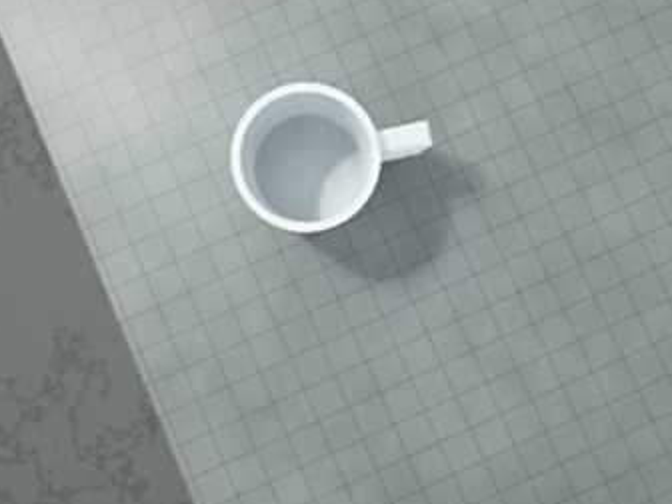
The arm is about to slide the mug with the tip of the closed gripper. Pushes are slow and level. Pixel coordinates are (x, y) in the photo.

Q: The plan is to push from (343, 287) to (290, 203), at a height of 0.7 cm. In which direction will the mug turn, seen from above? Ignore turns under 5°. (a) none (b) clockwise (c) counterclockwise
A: b
